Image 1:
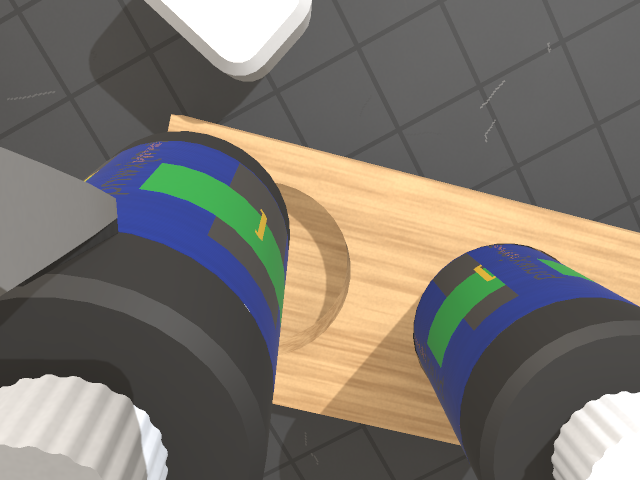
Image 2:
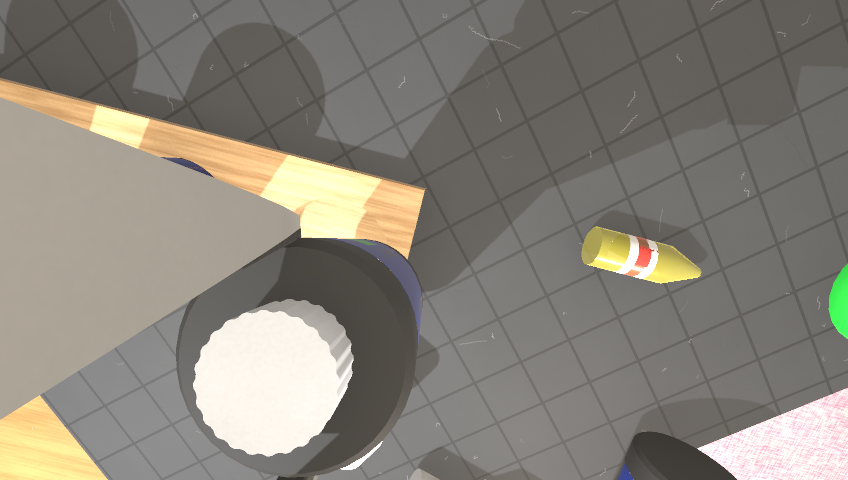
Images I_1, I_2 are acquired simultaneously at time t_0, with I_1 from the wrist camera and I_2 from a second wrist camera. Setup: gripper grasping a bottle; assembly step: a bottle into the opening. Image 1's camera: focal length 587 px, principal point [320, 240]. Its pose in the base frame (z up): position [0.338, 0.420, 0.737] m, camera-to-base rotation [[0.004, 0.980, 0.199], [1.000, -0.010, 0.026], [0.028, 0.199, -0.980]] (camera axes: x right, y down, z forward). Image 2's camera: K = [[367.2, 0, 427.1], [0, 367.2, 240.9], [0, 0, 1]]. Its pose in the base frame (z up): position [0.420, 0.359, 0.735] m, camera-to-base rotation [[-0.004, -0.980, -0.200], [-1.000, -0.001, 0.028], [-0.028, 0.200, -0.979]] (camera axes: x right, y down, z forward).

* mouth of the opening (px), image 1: [260, 271]
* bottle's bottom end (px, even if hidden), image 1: [191, 227]
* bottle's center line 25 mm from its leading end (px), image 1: [168, 270]
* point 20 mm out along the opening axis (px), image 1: [254, 291]
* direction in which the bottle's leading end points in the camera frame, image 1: [-0.01, -0.39, 0.92]
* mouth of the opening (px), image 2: [332, 255]
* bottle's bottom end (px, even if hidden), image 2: [362, 299]
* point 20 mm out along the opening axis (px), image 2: [318, 266]
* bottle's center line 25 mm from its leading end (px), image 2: [350, 310]
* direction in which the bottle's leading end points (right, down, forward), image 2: [0.01, 0.00, 1.00]
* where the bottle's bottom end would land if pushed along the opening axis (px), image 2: [369, 287]
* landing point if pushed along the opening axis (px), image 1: [200, 218]

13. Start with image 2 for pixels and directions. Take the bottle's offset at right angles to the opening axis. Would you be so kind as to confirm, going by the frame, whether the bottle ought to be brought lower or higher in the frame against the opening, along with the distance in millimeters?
Higher, 16 mm

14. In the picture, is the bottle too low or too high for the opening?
It's too low in the picture.

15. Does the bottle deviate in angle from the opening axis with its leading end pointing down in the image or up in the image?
down

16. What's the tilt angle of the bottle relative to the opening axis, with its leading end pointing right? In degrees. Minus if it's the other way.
-1.2

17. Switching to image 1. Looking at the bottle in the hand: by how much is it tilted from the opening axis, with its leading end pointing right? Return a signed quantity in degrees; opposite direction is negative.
1.2
